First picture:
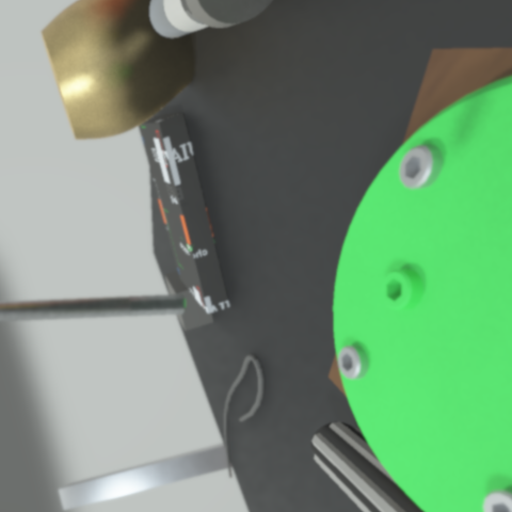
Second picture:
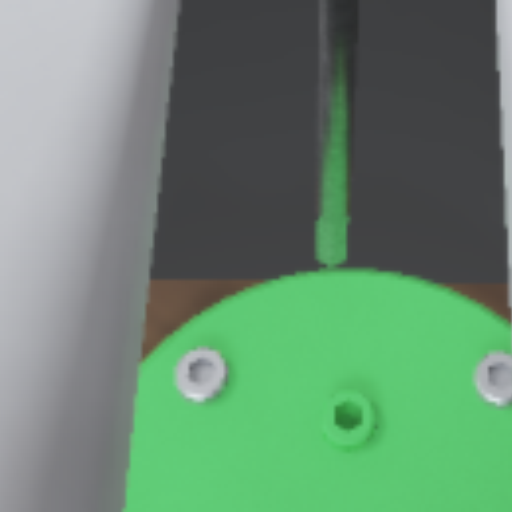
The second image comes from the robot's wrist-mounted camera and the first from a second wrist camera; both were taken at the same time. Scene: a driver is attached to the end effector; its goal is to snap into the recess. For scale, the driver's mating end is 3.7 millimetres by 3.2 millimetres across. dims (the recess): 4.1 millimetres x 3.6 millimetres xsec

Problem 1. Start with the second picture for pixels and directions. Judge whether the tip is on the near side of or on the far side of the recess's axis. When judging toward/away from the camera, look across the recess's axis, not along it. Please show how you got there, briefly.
The second picture: tip at [331, 253], recess at [348, 415]
The first picture: tip at [183, 304], recess at [393, 289]
Let g be the gap along the axis, d the offset away from the second picture's camera, and s the offset to the right in the second picture
s ≈ -2.7 mm
In the second picture it looks 16.4 mm out along the axis: 0.39 g + 0.92 d + 0.01 s = 16.4
In the first picture it looks 30.9 mm out along the axis: 0.81 g + 0.52 d - 0.28 s = 30.9
Solving: g = 35.4 mm, d = 2.9 mm
So: far side

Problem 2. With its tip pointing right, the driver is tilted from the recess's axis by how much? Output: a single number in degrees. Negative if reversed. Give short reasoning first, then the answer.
Tip at [331, 253]
30 mm back along its center line: [336, 103]
If it were straight, that would be at [336, 103]
The difference has a component of 0.0 px right
At about 9.98 px/mm, that's 0.0 / 9.98 = 0.0 mm
Its back end leans asin(0.0 / 30) = 0° that way
So: 0
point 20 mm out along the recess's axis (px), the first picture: [278, 294]
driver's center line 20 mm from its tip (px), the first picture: [74, 308]
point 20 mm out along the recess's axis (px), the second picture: [351, 342]
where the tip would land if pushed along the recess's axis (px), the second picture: [327, 392]
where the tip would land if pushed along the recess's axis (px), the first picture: [378, 296]
